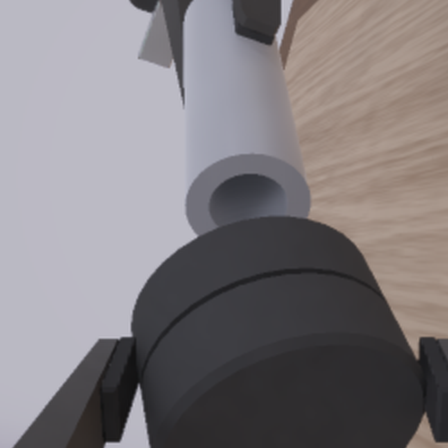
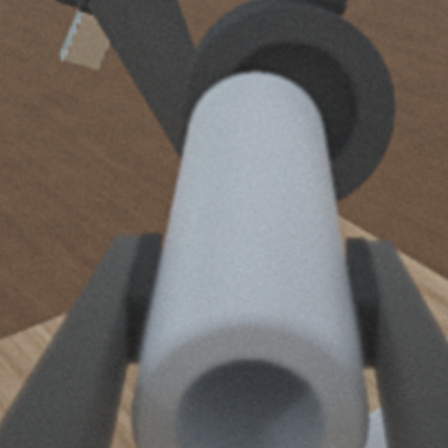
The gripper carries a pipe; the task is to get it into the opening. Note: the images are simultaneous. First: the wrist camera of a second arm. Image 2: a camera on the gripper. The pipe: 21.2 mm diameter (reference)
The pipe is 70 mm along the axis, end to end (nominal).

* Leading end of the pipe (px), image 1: (248, 205)
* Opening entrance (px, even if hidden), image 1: (253, 310)
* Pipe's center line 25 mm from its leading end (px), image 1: (239, 126)
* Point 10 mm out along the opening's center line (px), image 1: (239, 267)
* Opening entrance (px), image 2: (289, 110)
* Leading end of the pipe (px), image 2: (255, 137)
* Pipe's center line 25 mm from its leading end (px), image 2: (254, 204)
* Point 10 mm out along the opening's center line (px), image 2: (294, 121)
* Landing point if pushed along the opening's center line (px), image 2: (251, 115)
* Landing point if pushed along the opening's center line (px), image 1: (276, 279)

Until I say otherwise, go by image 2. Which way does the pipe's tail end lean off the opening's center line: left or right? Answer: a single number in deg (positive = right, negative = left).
-2.9

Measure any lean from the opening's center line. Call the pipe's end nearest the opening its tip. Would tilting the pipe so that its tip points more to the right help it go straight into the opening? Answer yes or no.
no

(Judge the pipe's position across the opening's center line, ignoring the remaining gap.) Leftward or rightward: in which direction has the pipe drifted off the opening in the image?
Leftward

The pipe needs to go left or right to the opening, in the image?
Right

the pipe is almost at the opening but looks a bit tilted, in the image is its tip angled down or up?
its tip is angled up.

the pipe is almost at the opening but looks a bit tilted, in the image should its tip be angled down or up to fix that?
its tip should be angled down.

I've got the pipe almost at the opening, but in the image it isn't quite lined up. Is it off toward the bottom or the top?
bottom

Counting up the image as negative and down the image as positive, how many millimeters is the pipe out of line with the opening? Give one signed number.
+1 mm

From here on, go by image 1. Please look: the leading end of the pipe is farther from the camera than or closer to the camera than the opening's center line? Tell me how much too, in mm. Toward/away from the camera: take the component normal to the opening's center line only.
5 mm closer
